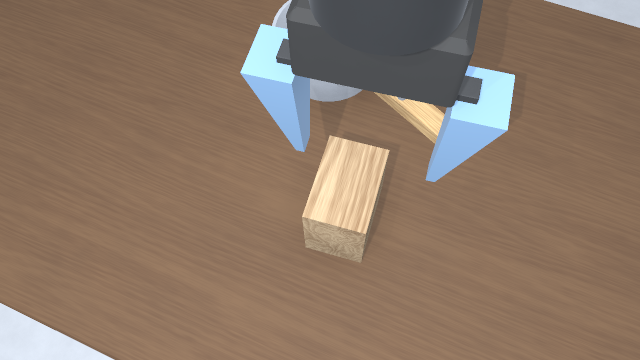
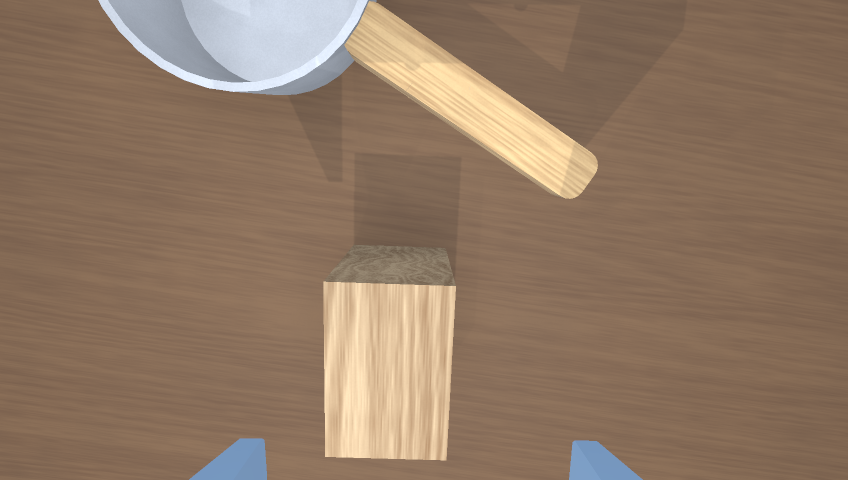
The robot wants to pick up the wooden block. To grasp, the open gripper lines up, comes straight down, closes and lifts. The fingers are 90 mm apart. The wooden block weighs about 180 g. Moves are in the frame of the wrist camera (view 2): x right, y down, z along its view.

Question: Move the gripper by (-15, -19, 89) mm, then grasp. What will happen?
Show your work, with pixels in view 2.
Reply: Open fingertips: (304, 328) and (478, 329)
Their height above the table: 28 mm
Way in: clear.
The fingers overlap it by 43 mm from their tips.
Width at the pads: 52 mm
Once gripped, the pads press on it head-on.
Weight: about 180 g
Center of mass: (393, 337), 2 mm horizontally from the middle of where it's gripped
The pads can hold that.
Answer: It's held firmly, and lifts cleanly.

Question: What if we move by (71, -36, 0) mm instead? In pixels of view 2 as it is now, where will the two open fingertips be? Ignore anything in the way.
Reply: (506, 337) and (810, 340)

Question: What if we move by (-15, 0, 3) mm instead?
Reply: (219, 453) and (517, 455)

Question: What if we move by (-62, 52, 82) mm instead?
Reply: (206, 473) and (386, 474)

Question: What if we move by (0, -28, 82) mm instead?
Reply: (330, 312) and (510, 313)
